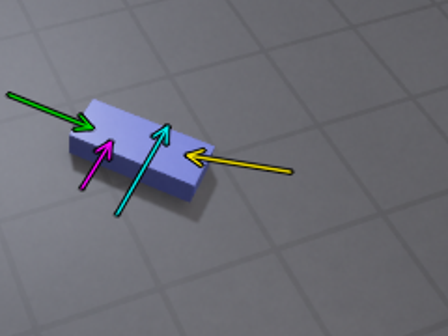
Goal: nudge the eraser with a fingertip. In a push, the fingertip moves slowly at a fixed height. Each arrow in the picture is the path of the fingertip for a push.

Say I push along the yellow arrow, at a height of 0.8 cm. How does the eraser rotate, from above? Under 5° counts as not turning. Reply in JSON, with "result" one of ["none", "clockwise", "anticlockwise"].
{"result": "none"}

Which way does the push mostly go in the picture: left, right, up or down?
left
